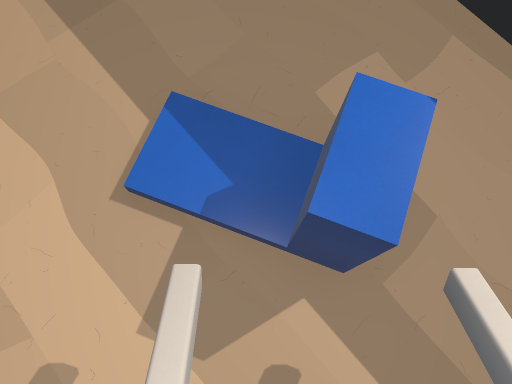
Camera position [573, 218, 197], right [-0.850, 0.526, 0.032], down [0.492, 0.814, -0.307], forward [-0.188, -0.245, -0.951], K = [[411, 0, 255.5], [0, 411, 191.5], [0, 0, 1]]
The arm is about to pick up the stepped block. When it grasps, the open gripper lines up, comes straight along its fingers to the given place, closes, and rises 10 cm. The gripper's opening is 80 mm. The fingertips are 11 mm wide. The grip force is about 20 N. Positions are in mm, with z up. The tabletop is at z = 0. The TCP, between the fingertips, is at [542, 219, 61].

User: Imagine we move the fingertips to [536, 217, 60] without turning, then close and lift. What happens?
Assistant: The fingers miss it, and close on air.

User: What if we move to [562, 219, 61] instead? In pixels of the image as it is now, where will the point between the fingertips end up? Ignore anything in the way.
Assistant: [273, 307]

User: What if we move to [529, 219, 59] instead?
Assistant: [353, 255]
